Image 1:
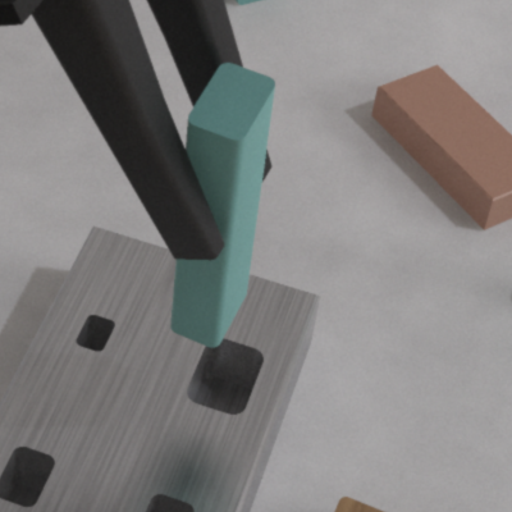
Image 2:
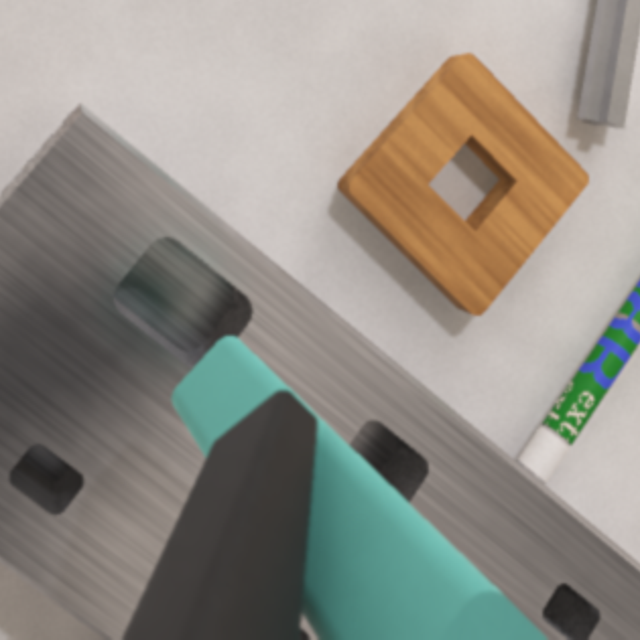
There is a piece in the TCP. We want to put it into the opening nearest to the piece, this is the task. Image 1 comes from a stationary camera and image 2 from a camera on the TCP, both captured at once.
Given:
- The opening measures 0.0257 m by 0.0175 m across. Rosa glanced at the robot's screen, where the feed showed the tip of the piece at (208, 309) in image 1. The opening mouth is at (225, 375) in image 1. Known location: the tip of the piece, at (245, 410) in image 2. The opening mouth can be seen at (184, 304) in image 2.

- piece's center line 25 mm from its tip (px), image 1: (215, 252)
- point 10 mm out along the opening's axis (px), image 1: (229, 353)
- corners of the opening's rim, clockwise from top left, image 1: (210, 334), (267, 352), (241, 418), (182, 398)
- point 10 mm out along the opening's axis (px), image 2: (192, 313)
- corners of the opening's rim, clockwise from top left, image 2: (163, 228), (260, 307), (205, 380), (105, 300)
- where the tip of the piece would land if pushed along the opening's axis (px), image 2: (206, 357)
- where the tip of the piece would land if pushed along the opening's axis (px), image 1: (197, 395)
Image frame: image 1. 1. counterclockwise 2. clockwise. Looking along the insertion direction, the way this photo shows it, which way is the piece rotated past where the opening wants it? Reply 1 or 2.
2
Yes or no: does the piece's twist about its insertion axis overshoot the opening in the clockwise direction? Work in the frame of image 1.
Yes
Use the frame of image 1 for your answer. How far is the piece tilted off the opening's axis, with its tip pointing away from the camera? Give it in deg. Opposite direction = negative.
5
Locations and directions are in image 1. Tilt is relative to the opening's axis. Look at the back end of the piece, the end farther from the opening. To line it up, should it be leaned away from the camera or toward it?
Away
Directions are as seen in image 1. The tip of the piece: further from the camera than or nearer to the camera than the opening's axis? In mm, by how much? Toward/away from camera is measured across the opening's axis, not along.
nearer, 8.9 mm
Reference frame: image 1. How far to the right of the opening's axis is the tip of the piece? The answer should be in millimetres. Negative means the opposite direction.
-7.2
